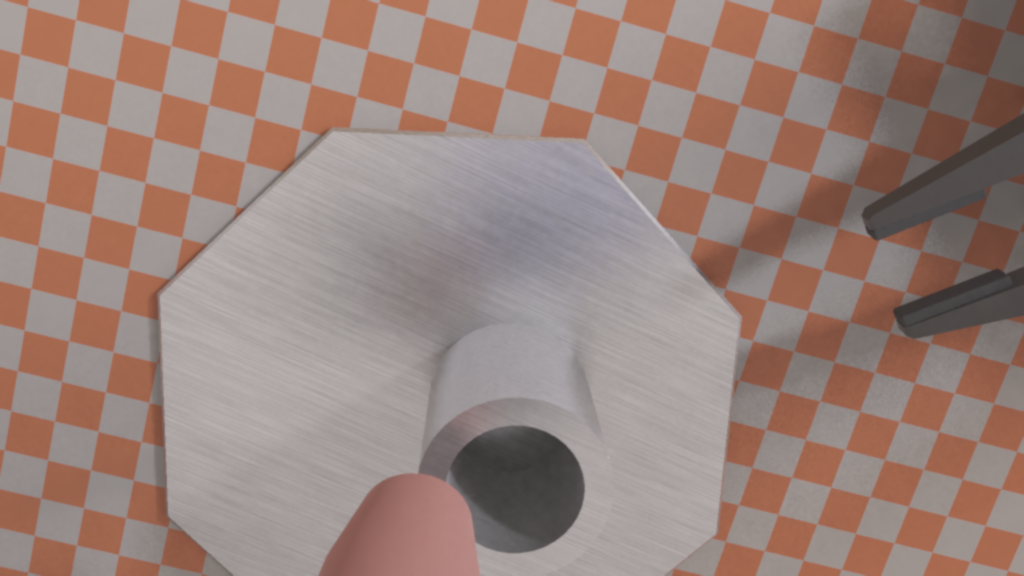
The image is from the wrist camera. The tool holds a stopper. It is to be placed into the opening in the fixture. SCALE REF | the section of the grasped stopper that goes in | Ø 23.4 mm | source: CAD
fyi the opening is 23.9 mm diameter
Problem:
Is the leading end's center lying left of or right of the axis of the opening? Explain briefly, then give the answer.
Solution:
Leading end at (415, 523), opening at (515, 490)
Gap along the axis ≈ 12.7 mm
Pushed straight in, it lands at (420, 487)
Its miss has a component of 95.2 px left
Scale that way ≈ 5.87 px/mm
Offset = 95.2 / 5.87 = 16.2 mm
Answer: Left
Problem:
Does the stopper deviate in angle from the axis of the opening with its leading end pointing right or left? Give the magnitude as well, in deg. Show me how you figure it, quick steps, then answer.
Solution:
Leading end at (415, 523)
10 mm back along its center line: (407, 560)
If it were straight, that would be at (411, 554)
The difference has a component of 4.0 px left
At about 6.72 px/mm, that's 4.0 / 6.72 = 0.6 mm
Its tail end leans asin(0.6 / 10) = 3° that way, so its leading end points right
Answer: 3° right
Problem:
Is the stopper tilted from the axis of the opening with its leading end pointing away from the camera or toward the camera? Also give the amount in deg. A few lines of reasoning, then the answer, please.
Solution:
If it were straight, the stopper would be seen about 28° from end-on
It's seen about 34° from end-on
Its tail end leans 34 - 28 = 6° away from the camera, so its leading end points toward the camera
Answer: 6° toward
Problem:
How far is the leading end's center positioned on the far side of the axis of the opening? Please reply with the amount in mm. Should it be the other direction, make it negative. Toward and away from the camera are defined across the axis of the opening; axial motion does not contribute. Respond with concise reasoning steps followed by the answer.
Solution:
Leading end at (415, 523), opening at (515, 490)
Gap along the axis ≈ 12.7 mm
Pushed straight in, it lands at (420, 487)
Its miss has a component of 0.1 px toward the camera
Scale that way ≈ 5.39 px/mm
Offset = 0.1 / 5.39 = 0.0 mm
Answer: 0.0
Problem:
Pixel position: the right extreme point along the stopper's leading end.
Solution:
(472, 526)
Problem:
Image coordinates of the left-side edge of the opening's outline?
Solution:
(445, 488)
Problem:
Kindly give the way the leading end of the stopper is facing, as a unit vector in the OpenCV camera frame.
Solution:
[0.04, -0.35, 0.94]
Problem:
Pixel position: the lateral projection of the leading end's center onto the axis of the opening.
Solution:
(517, 525)
